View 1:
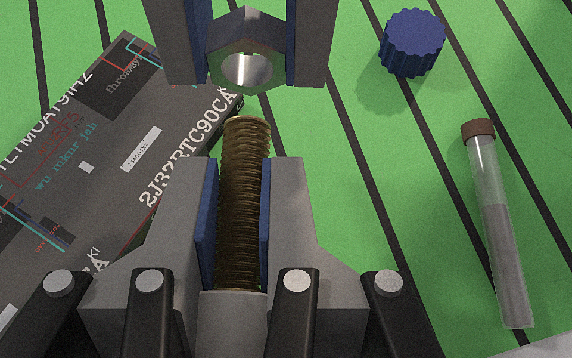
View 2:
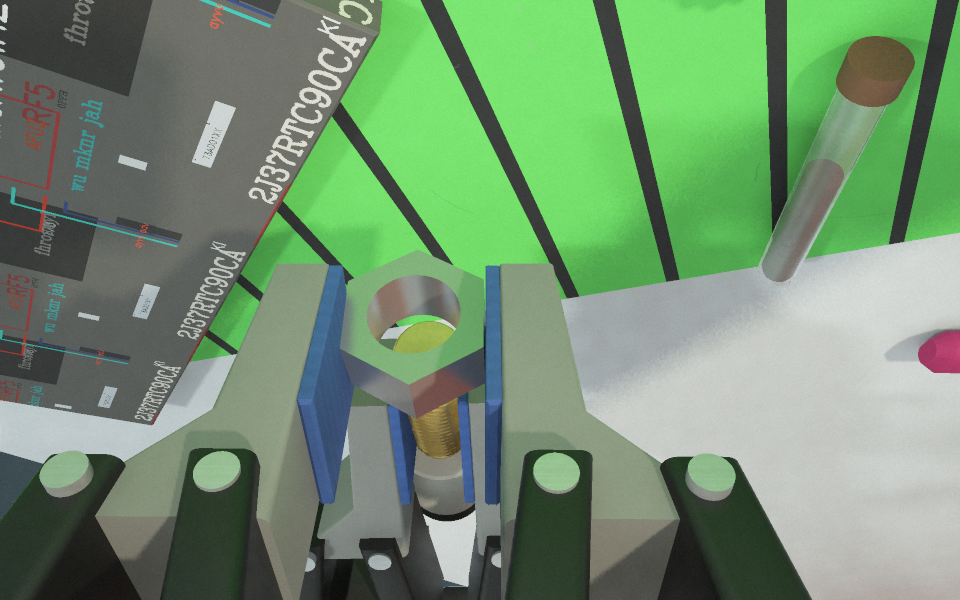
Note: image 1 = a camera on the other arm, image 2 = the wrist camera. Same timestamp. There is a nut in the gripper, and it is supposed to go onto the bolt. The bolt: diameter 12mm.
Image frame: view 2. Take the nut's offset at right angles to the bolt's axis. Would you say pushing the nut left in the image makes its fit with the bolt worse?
Yes

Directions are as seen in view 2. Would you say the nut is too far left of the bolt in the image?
Yes

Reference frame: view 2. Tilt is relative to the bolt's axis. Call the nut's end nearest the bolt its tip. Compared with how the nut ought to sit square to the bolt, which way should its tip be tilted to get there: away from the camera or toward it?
Away from the camera

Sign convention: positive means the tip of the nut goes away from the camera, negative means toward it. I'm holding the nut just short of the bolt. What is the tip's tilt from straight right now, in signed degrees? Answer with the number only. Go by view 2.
-7

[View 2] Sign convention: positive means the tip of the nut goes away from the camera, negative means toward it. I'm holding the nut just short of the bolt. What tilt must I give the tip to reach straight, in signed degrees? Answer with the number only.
7

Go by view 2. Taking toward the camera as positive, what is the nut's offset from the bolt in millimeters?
5.5 mm

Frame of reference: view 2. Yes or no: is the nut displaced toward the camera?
Yes

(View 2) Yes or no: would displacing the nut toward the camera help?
No
